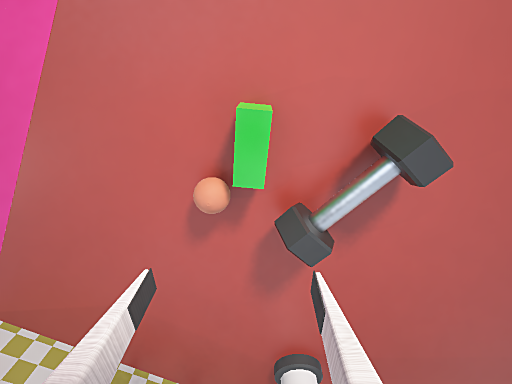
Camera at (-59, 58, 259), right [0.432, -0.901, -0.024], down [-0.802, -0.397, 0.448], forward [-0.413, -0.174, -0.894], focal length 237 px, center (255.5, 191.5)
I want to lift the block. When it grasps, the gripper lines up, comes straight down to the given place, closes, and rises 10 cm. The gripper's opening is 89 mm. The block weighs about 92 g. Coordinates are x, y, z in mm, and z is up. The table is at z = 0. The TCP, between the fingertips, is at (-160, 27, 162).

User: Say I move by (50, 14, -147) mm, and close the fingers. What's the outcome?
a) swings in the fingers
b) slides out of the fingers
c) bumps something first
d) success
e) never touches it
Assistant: d

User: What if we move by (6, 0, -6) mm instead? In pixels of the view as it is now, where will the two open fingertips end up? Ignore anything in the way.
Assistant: (161, 264) and (315, 266)

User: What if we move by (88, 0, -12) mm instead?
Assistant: (213, 134) and (409, 134)

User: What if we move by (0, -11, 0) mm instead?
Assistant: (173, 284) and (328, 287)
